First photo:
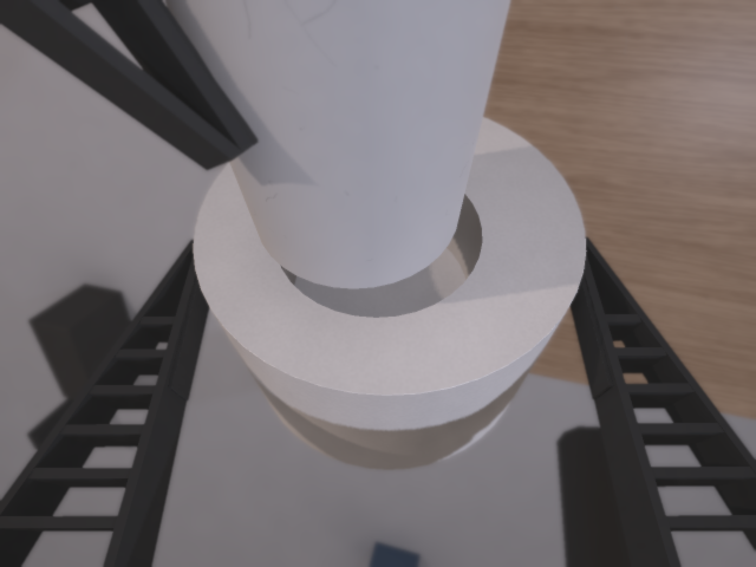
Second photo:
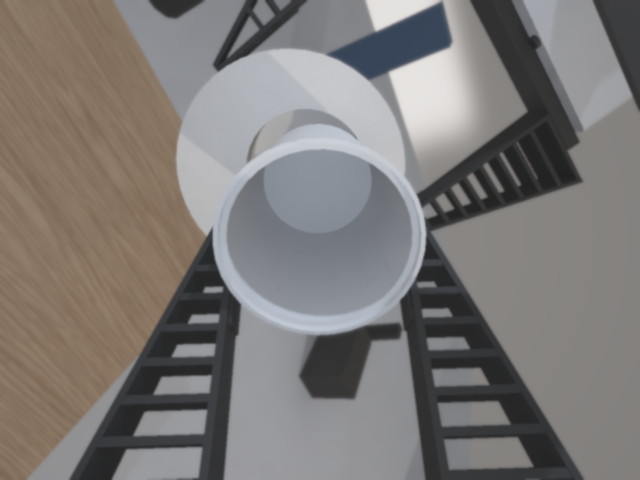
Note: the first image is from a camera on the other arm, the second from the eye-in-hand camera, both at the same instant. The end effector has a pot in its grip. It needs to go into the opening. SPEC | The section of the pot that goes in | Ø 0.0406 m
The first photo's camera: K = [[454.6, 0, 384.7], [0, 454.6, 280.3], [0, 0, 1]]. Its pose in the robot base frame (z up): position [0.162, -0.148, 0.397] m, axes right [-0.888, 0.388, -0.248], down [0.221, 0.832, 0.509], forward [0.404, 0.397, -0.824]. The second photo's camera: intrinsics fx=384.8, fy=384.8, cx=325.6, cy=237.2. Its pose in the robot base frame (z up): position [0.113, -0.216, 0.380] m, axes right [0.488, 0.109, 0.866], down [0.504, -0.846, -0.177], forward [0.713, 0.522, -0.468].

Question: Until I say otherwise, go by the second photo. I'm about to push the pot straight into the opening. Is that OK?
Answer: Not yet. Move the pot 4.3 mm to the left. Then slide it straight in.
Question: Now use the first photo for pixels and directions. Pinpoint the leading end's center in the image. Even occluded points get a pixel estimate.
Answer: [357, 204]
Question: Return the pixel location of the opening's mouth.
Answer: [378, 228]
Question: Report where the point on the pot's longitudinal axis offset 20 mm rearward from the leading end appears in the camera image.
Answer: [351, 118]
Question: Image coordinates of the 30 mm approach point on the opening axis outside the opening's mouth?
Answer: [374, 108]
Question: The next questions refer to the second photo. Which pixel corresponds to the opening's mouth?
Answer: [306, 171]
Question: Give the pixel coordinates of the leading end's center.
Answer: [317, 182]
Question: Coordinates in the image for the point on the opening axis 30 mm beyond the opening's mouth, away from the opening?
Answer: [304, 193]
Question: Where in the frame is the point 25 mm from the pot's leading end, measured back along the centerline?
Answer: [318, 202]
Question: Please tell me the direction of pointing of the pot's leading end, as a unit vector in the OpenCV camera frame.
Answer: [-0.03, -0.37, 0.93]
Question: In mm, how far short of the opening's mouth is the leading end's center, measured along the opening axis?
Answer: 10.0 mm
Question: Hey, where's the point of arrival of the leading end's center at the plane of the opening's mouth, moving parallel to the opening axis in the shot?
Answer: [317, 175]
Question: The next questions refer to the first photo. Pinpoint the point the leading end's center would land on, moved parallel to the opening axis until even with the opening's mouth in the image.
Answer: [360, 236]
